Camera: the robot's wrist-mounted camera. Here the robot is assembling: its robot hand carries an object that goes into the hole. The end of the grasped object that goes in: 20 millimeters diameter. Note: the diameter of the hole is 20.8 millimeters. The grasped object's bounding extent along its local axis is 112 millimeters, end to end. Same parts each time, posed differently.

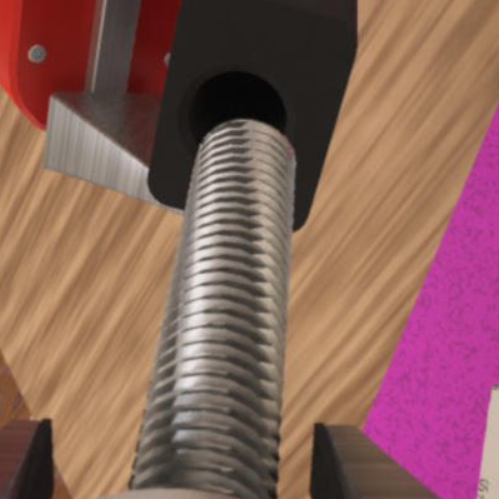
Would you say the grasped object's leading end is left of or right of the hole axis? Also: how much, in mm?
Right, 4 mm
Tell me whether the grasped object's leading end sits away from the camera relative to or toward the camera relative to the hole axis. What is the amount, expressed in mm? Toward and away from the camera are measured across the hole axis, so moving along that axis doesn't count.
Away, 3 mm
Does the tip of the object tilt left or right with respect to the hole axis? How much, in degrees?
Left, 4.9°
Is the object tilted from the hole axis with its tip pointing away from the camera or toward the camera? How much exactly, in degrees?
Toward, 9.1°
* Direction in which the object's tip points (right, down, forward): [0.09, -0.64, 0.77]
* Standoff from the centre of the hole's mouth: 11 mm

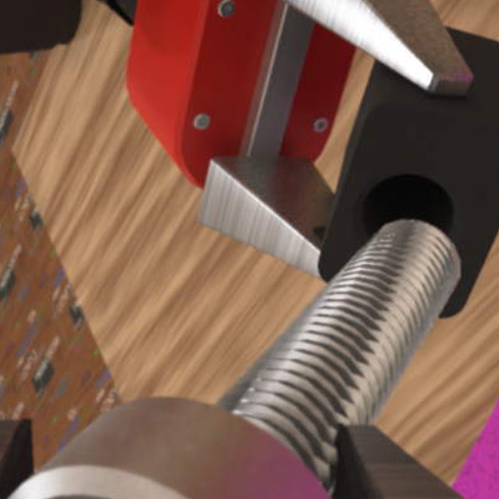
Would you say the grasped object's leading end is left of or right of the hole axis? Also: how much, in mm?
Right, 2 mm
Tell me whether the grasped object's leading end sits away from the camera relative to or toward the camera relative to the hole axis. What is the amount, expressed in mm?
Toward, 2 mm
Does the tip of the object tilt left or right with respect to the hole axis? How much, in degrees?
Right, 13.5°
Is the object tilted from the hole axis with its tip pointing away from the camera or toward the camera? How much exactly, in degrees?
Away, 7.4°
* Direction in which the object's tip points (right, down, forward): [0.44, -0.36, 0.82]
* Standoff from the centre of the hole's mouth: 23 mm

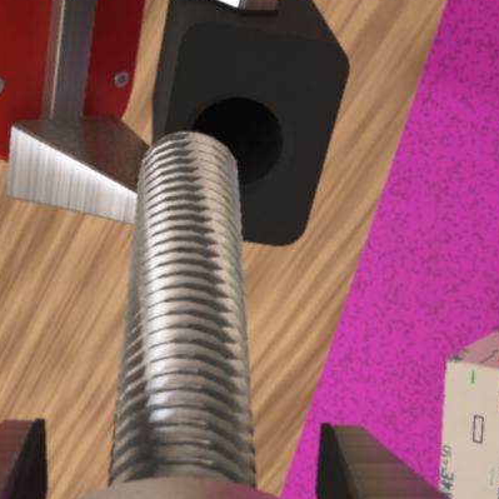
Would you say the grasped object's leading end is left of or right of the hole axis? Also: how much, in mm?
Left, 11 mm
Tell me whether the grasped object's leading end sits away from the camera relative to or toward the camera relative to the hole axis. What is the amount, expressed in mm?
Toward, 2 mm
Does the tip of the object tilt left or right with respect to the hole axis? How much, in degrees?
Right, 3.2°
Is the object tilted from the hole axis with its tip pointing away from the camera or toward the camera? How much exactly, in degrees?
Toward, 6.2°
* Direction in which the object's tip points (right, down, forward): [-0.01, -0.60, 0.80]
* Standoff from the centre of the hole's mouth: 16 mm

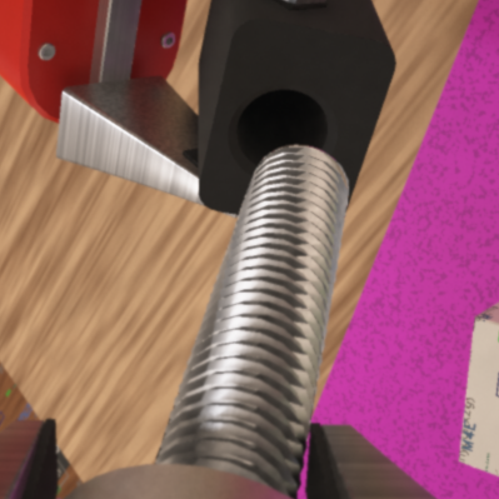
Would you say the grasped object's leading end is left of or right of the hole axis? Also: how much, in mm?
Right, 2 mm
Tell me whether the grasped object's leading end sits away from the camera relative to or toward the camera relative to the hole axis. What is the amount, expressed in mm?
Toward, 2 mm
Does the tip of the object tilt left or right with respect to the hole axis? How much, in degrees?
Right, 11.6°
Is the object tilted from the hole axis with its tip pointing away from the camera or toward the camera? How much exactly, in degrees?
Away, 4.1°
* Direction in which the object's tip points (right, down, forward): [0.20, -0.57, 0.80]
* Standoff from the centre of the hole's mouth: 25 mm
